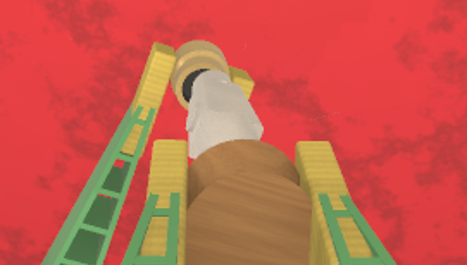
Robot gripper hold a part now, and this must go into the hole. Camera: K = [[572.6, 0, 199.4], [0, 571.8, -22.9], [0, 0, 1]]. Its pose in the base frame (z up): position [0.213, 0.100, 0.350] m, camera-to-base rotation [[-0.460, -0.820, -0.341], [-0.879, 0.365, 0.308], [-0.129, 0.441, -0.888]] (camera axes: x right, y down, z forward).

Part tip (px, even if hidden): (212, 88)
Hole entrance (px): (202, 88)
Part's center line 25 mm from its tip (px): (220, 119)
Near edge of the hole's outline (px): (198, 69)
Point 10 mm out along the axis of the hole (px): (205, 100)
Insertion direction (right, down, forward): [-0.08, -0.19, 0.98]
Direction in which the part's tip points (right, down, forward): [-0.08, -0.19, 0.98]
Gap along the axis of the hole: 0.2 mm
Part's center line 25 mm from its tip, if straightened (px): (220, 119)
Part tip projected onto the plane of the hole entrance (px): (212, 88)
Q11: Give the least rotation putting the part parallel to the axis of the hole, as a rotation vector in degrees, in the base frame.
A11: [0, 0, 0]
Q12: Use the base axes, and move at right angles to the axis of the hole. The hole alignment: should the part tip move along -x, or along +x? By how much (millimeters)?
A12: 1.6 mm +x
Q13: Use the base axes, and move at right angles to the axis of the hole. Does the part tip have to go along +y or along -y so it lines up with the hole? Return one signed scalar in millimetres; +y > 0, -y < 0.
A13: 2.9
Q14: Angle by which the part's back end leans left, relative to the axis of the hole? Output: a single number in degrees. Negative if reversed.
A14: 0
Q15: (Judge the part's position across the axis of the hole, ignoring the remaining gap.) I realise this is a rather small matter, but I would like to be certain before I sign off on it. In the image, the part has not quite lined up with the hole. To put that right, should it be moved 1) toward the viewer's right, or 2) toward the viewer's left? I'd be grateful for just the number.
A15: 2
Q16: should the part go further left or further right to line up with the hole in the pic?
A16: further left
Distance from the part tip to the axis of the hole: 3.4 mm
